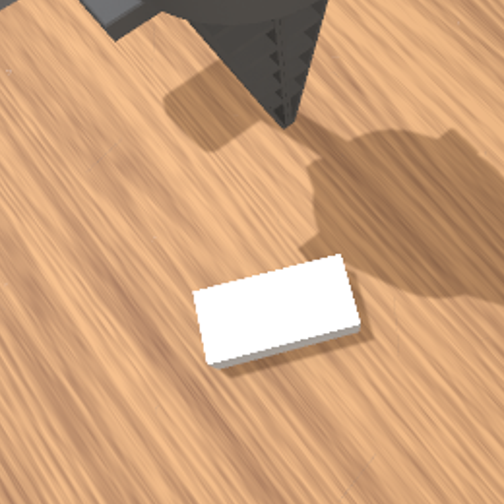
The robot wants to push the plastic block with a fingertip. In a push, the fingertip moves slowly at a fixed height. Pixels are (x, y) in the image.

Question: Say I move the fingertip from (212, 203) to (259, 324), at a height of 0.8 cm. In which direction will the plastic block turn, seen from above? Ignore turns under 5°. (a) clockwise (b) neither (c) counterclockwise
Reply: c
